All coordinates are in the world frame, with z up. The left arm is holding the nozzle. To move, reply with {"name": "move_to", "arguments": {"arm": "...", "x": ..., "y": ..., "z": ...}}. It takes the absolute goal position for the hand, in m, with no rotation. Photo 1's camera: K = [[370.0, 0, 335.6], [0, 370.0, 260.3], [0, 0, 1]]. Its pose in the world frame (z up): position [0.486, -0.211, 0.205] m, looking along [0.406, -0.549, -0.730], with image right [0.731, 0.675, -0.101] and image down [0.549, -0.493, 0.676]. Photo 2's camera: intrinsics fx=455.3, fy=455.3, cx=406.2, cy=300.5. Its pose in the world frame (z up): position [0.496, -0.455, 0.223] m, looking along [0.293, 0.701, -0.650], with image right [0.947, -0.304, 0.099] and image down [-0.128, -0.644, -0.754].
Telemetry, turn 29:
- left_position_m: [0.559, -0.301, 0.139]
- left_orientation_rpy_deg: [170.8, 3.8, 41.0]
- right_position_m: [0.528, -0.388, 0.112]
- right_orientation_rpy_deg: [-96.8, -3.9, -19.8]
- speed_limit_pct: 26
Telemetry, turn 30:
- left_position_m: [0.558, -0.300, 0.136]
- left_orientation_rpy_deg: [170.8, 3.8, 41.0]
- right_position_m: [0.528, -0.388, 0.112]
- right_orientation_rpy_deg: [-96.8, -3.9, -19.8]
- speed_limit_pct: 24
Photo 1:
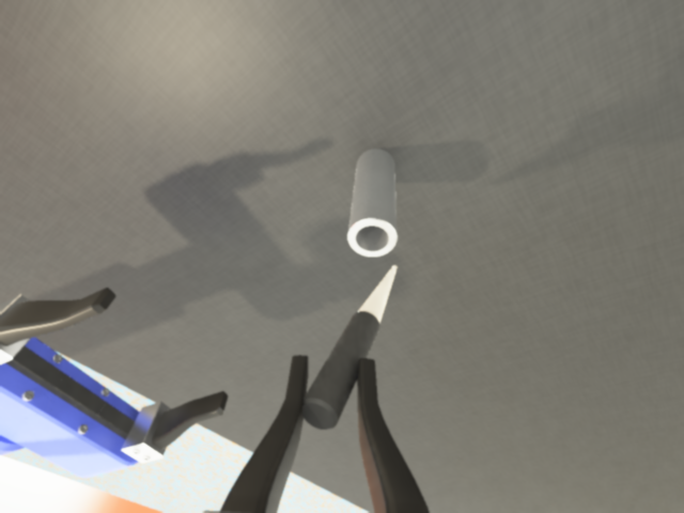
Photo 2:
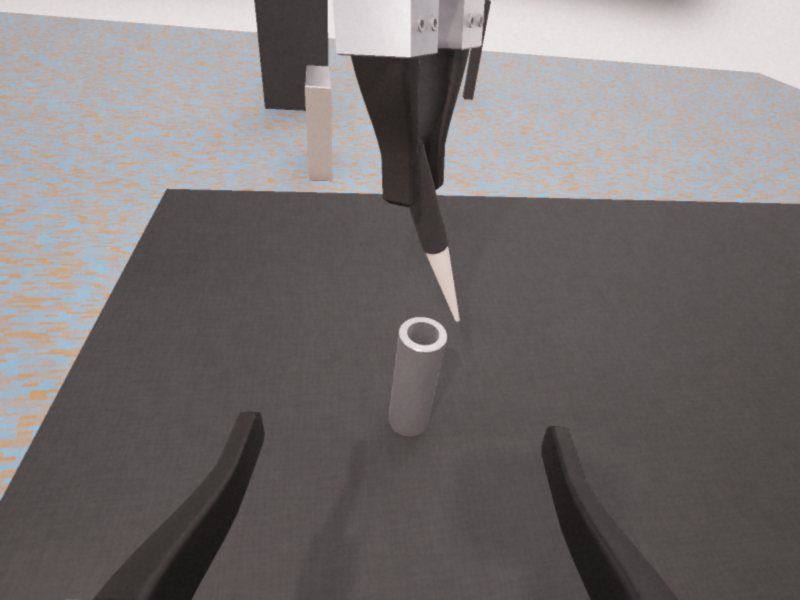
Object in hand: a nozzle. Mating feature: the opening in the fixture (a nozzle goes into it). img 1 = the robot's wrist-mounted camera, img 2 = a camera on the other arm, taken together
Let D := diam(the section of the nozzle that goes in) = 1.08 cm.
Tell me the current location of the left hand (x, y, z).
[0.558, -0.300, 0.136]
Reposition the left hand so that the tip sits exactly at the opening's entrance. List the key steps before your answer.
Now at [0.558, -0.300, 0.136]
Move by [-0.018, 0.001, -0.007]
x: 0.558 - 0.018 = 0.540
y: -0.300 + 0.001 = -0.299
z: 0.136 - 0.007 = 0.129
Answer: {"name": "move_to", "arguments": {"arm": "left", "x": 0.540, "y": -0.299, "z": 0.129}}
